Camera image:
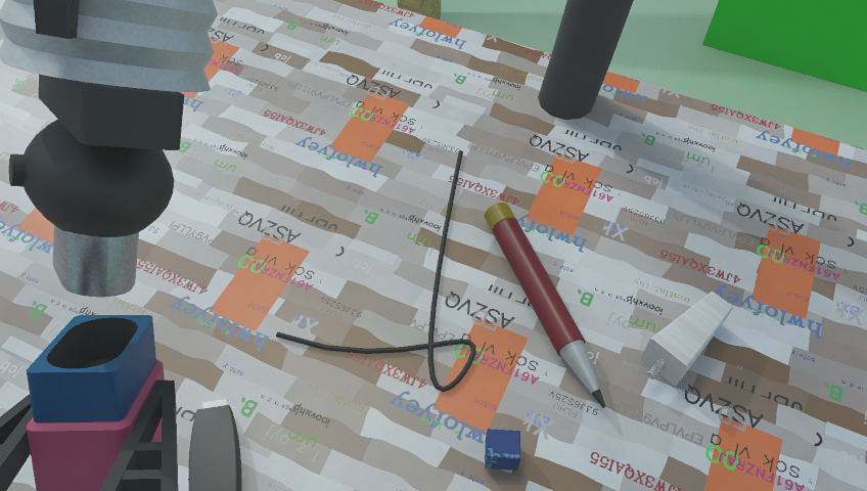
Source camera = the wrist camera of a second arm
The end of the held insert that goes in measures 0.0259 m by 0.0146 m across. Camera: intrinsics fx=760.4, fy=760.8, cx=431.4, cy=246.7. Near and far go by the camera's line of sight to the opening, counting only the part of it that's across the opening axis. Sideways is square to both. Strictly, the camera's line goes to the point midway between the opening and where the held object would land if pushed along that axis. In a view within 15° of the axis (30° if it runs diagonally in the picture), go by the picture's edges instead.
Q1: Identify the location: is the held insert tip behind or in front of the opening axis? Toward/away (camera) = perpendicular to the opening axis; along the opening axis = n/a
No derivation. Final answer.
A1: in front
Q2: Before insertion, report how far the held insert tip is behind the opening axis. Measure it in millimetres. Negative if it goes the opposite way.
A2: -4.3
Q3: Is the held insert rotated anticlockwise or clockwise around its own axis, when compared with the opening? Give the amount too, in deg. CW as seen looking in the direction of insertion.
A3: anticlockwise, 29°
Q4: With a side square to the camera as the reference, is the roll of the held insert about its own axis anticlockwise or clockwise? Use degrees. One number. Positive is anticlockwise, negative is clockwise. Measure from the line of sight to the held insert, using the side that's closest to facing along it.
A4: 12
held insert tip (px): (93, 276)
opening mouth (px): (94, 341)
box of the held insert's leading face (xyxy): [54, 258, 132, 296]
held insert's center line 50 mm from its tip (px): (106, 44)
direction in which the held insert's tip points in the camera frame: [-0.17, 0.95, 0.26]
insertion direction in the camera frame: [-0.04, 0.95, 0.31]
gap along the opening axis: 17.4 mm
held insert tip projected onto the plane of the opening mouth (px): (101, 348)
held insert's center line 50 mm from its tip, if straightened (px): (66, 41)
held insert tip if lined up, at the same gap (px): (86, 270)
